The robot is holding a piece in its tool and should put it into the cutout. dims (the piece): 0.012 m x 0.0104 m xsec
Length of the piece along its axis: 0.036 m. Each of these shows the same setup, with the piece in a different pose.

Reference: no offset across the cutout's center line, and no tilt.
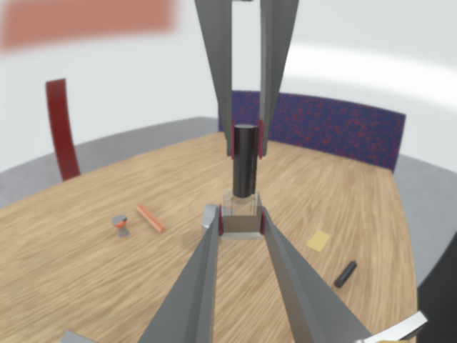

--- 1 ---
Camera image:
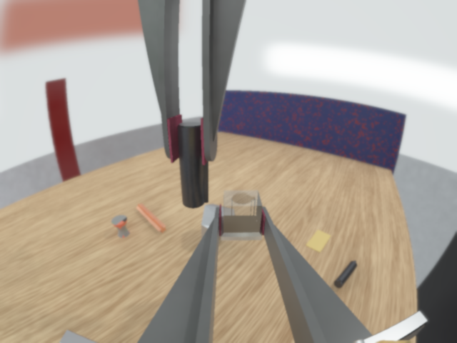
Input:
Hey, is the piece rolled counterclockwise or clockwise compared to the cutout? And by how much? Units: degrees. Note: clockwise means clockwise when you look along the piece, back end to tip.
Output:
Counterclockwise, 11°

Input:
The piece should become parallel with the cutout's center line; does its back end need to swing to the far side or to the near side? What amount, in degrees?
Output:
Far side, 1°

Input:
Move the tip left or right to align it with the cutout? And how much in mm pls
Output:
Right, 24 mm

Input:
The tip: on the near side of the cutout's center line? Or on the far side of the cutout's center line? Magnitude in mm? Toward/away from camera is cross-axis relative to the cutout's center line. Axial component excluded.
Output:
Near side, 15 mm

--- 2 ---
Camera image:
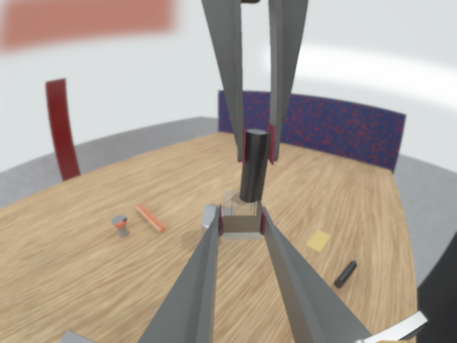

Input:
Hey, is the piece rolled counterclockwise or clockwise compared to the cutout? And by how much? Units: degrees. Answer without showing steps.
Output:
Clockwise, 10°

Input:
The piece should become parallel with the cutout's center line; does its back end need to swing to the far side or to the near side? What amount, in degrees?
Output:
Far side, 1°

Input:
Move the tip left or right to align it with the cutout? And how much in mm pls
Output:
Left, 4 mm

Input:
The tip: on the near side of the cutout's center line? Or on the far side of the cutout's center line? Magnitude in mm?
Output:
Near side, 1 mm

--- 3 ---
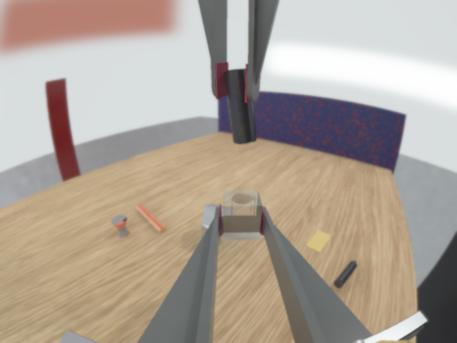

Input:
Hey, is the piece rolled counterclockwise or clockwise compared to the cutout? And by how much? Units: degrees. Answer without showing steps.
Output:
Clockwise, 25°

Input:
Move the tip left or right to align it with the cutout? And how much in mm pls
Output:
0 mm

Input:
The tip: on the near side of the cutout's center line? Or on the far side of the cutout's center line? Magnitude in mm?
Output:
Far side, 6 mm

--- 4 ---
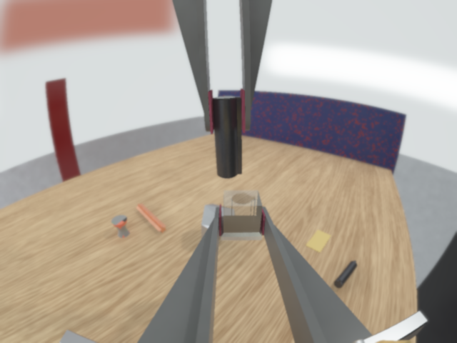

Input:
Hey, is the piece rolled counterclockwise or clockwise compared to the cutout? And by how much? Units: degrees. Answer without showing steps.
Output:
0°

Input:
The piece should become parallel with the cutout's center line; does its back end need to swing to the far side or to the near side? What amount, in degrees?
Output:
Far side, 4°

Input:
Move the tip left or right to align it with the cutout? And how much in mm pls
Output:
Right, 8 mm

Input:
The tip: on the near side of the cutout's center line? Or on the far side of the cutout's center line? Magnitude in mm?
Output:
Near side, 6 mm

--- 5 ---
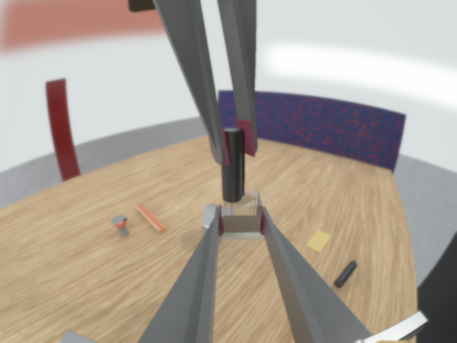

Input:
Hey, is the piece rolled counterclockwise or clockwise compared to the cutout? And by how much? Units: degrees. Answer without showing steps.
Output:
Counterclockwise, 27°

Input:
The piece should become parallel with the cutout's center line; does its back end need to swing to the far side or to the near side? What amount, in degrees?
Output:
Near side, 2°

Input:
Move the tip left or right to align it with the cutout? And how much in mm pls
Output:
Right, 5 mm

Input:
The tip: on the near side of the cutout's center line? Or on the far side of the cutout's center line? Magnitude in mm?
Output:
Near side, 3 mm

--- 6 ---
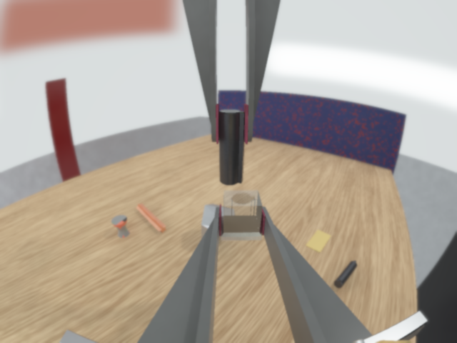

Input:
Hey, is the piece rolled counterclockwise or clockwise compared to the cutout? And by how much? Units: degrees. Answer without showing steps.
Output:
Clockwise, 18°

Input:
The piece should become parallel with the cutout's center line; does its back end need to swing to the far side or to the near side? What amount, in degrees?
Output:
Far side, 3°

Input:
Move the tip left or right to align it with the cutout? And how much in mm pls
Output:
Right, 7 mm

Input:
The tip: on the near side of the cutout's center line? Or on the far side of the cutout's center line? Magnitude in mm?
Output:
0 mm

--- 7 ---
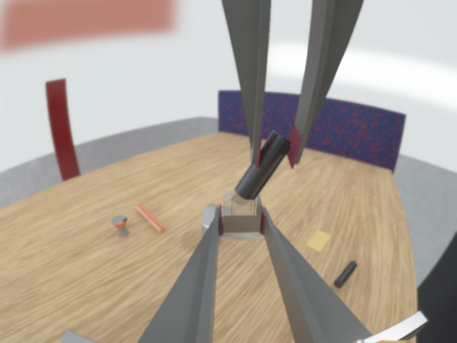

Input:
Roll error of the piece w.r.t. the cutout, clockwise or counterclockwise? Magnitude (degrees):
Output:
Clockwise, 1°

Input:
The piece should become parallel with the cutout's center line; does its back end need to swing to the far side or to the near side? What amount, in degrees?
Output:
Near side, 5°

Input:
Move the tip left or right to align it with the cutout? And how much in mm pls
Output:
0 mm

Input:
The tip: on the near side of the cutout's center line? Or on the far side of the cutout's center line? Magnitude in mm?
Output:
Near side, 2 mm
